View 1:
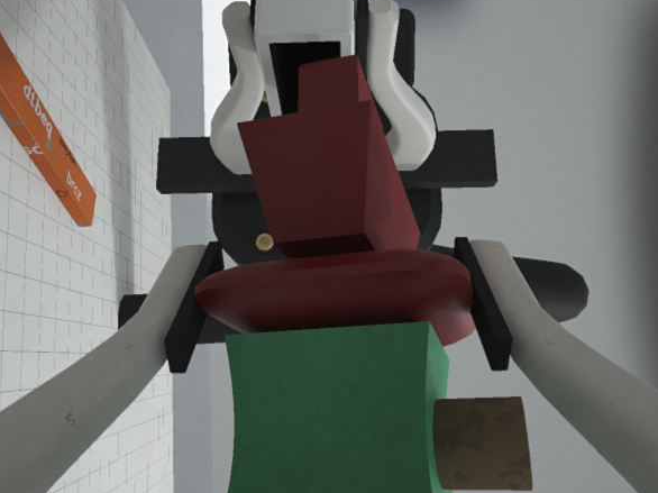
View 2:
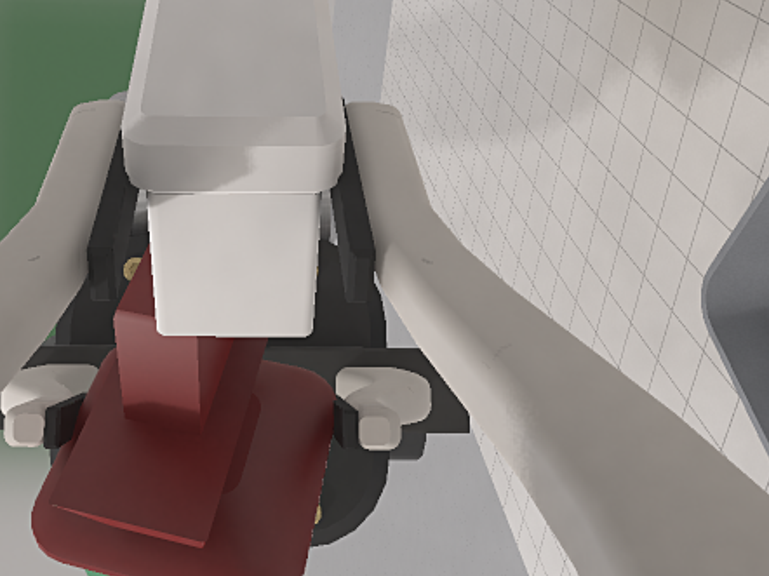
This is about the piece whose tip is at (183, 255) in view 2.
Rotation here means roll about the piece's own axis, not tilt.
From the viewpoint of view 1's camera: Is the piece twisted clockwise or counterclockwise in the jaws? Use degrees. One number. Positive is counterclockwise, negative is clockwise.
14

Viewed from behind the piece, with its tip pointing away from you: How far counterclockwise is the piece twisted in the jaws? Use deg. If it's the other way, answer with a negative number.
14

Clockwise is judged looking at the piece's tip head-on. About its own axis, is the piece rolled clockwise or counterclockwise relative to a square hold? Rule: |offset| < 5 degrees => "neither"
Clockwise

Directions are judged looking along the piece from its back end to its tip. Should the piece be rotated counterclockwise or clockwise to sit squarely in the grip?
Clockwise
